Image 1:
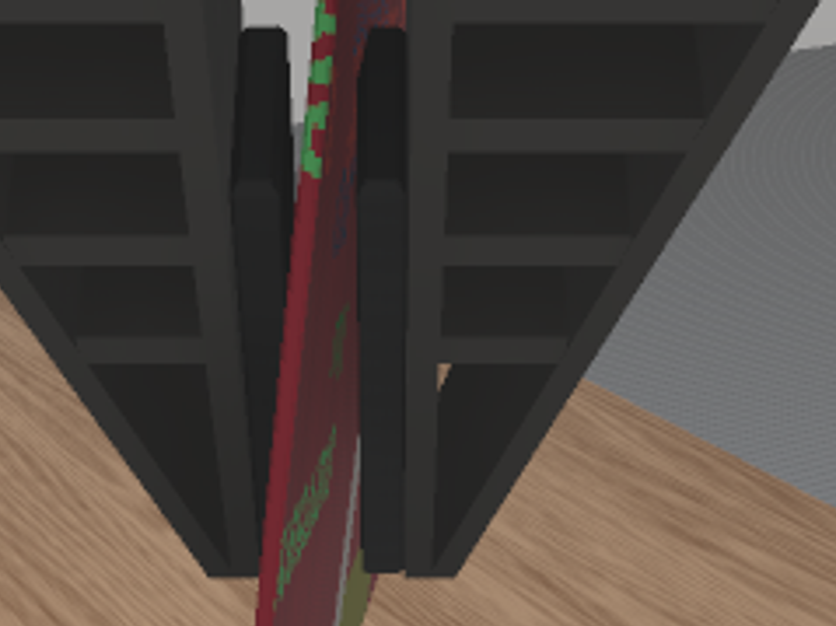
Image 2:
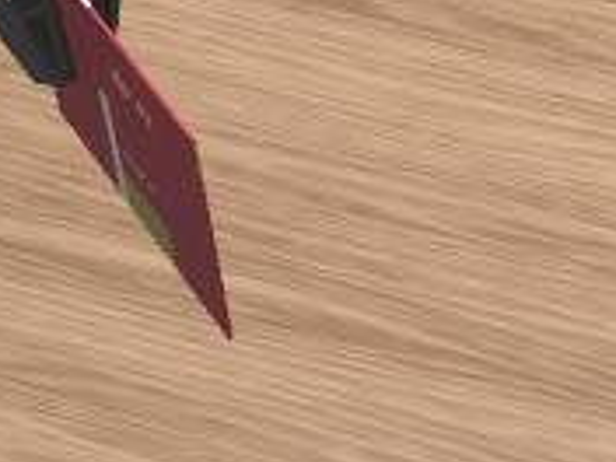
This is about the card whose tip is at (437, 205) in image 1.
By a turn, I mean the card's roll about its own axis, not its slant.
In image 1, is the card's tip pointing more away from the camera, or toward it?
away
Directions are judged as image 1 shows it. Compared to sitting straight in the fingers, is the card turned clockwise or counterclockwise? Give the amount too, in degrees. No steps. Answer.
8 deg clockwise
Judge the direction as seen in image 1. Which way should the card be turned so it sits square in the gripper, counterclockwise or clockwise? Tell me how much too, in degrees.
8 deg counterclockwise
